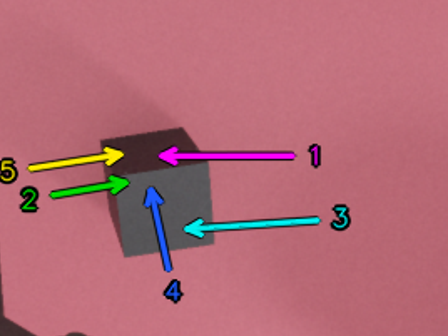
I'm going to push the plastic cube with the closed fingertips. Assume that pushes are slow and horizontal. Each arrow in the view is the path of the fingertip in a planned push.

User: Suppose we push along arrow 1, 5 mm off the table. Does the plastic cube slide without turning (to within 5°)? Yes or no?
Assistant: No
